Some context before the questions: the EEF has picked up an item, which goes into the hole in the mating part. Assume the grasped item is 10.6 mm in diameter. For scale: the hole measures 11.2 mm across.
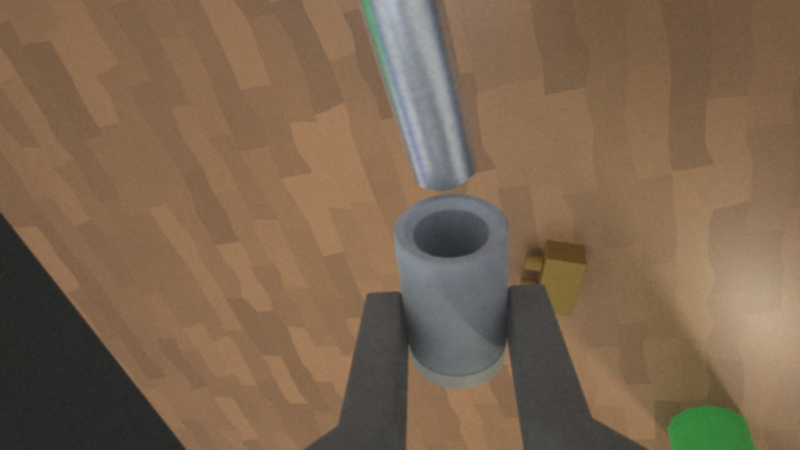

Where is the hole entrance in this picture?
[450, 226]
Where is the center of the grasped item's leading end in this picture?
[447, 174]
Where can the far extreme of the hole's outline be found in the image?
[448, 203]
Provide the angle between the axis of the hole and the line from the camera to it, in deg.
51
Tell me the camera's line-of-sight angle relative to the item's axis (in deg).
57
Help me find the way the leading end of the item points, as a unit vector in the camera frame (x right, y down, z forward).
[0.27, 0.75, 0.60]
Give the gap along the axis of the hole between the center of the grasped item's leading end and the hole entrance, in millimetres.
2.5
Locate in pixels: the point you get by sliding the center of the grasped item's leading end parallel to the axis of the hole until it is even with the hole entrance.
[447, 187]
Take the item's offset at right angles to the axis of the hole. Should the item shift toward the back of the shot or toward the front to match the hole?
Toward the front
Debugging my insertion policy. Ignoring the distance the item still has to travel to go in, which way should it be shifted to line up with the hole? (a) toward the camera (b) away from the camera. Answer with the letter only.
a
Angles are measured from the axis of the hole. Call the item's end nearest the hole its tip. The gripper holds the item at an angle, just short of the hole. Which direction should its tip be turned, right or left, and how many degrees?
Left, 9 degrees
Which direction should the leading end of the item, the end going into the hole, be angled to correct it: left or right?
left
